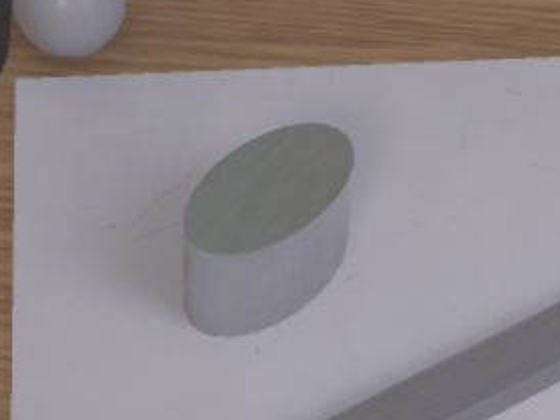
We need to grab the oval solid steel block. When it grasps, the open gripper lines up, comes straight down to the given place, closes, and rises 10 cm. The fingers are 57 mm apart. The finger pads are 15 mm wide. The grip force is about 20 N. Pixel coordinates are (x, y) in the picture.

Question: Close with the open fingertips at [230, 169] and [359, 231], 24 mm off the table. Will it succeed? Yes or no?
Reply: Yes
